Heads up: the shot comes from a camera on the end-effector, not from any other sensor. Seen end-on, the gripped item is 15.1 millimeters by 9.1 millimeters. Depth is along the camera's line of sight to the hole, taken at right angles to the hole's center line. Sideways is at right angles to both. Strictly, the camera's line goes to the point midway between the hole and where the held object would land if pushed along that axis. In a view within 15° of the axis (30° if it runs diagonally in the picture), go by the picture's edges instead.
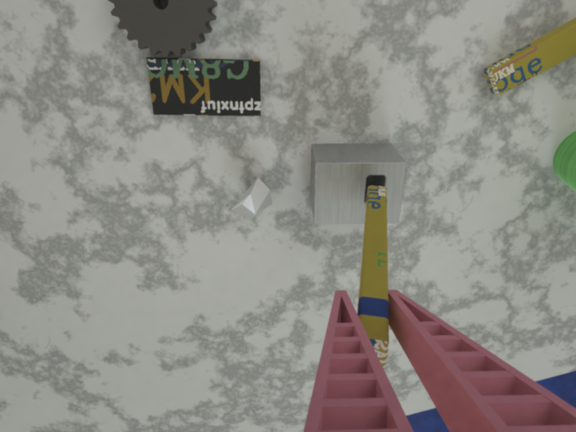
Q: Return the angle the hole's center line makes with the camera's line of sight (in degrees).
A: 26.1

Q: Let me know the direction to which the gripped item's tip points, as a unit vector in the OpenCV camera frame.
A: [0.19, -0.49, 0.85]

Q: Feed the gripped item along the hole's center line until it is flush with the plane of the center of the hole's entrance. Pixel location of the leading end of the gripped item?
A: [371, 190]

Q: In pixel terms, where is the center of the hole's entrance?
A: [375, 189]

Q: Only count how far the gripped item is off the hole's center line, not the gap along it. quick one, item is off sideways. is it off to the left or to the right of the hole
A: to the left

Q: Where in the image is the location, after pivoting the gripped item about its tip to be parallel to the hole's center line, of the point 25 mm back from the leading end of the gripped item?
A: [387, 222]

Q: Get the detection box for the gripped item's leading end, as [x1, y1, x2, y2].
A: [366, 185, 385, 211]

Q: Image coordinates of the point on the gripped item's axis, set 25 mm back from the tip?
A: [374, 224]

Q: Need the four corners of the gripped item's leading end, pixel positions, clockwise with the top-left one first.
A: [369, 185], [385, 187], [382, 211], [366, 210]

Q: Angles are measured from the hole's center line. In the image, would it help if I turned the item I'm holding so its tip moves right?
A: No

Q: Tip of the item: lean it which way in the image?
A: Left

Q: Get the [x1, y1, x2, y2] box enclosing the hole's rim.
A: [364, 175, 386, 204]

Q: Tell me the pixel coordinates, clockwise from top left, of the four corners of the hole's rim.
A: [366, 175], [386, 175], [383, 203], [364, 204]

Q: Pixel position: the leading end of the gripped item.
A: [375, 199]

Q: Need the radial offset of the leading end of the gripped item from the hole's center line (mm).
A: 1.8
